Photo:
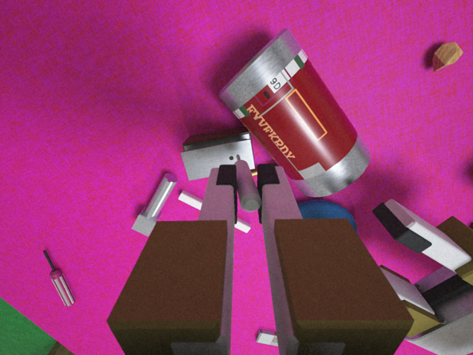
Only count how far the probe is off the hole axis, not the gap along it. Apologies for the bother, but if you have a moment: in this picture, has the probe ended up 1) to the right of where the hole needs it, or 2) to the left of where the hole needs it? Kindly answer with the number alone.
1
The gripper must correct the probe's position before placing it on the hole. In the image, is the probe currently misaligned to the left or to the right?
To the right
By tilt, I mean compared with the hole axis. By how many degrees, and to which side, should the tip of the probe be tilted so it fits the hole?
2.4° to the right
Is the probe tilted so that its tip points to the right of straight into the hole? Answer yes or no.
no
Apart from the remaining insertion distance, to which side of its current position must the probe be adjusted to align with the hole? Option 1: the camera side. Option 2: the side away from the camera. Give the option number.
2
